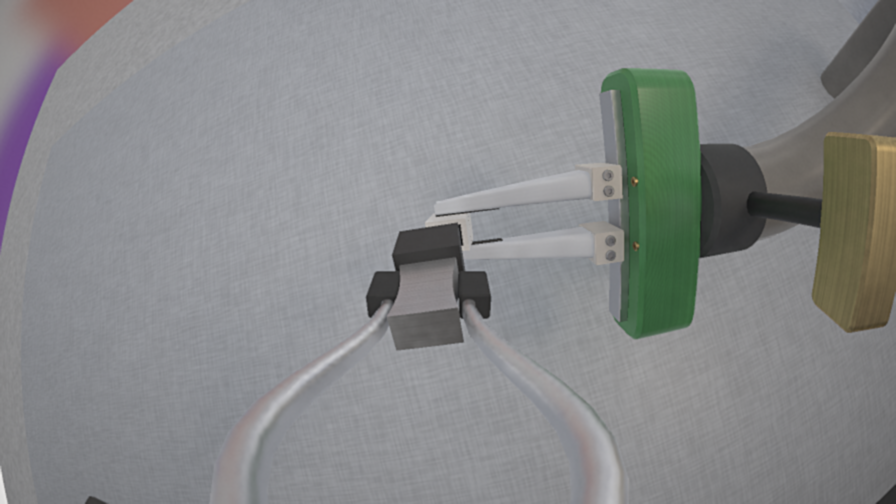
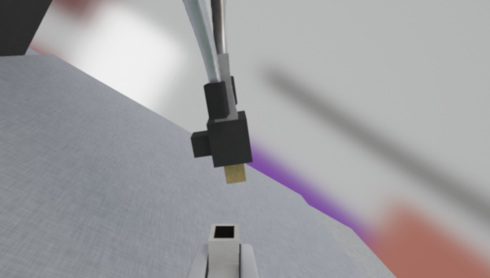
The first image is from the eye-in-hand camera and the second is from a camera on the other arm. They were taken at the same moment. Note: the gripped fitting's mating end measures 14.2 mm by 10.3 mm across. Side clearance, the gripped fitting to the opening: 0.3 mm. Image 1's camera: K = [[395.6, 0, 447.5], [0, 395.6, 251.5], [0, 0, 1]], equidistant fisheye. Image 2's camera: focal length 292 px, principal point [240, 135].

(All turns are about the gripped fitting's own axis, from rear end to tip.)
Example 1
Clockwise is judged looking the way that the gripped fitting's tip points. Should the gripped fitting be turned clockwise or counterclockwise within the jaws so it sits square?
clockwise
